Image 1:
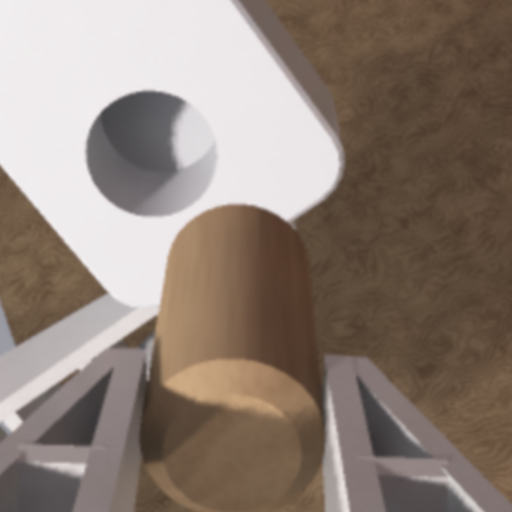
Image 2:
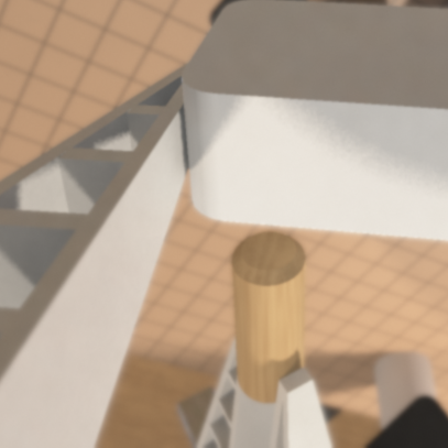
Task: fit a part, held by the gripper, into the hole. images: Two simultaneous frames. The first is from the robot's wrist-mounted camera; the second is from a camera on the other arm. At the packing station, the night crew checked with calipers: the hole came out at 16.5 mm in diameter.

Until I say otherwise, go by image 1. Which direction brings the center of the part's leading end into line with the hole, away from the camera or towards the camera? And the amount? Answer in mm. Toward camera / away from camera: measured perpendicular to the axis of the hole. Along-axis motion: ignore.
towards, 1.5 mm

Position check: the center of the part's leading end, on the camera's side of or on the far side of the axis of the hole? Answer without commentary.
far side

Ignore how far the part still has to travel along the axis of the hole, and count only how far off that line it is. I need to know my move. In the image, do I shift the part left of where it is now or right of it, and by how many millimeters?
Left of it, 11.4 mm

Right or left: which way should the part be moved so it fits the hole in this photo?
left

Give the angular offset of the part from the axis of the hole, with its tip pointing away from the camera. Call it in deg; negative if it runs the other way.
0

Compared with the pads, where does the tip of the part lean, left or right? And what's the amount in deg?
0°

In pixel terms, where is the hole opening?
(151, 155)

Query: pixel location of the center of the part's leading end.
(237, 263)

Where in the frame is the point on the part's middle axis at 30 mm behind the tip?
(233, 405)

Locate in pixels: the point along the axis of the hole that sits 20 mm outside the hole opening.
(137, 214)

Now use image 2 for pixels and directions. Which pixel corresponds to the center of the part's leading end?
(268, 249)

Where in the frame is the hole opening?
(311, 165)

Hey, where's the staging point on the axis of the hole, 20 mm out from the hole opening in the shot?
(309, 255)

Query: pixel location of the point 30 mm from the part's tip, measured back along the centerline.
(270, 354)

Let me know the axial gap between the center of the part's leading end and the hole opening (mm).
26.4 mm

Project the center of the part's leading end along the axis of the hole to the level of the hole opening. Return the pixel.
(266, 137)

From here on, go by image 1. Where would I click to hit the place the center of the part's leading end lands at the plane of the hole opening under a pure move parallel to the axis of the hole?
(240, 178)
